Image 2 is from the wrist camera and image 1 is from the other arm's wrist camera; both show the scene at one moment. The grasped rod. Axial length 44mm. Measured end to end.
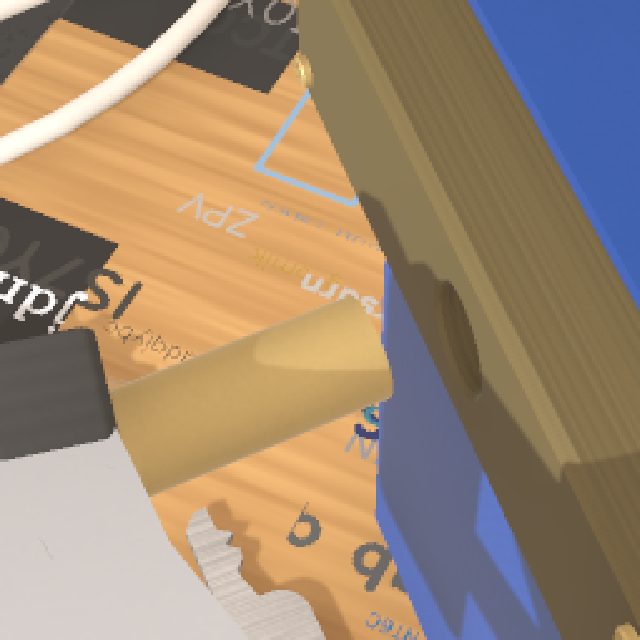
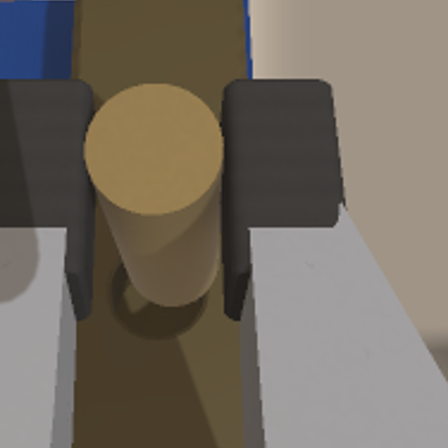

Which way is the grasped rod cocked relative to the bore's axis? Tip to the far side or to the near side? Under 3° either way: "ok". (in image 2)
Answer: Far side
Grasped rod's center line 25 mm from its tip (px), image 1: (161, 430)
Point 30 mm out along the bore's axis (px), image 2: (151, 210)

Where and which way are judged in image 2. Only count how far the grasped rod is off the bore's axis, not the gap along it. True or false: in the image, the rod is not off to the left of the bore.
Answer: True

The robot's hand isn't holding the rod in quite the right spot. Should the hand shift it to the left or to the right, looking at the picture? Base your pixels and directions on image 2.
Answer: It should shift it to the left.
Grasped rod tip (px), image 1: (368, 346)
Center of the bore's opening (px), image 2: (157, 289)
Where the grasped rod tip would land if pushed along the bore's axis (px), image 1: (455, 322)
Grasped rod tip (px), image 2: (172, 260)
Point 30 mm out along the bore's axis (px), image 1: (204, 410)
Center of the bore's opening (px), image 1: (457, 338)
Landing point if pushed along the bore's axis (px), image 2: (172, 284)

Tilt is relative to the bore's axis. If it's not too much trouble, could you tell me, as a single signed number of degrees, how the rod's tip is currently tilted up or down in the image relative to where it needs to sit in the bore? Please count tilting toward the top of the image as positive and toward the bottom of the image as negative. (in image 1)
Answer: +6°

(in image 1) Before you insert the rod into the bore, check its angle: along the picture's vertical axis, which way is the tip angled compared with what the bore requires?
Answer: Up
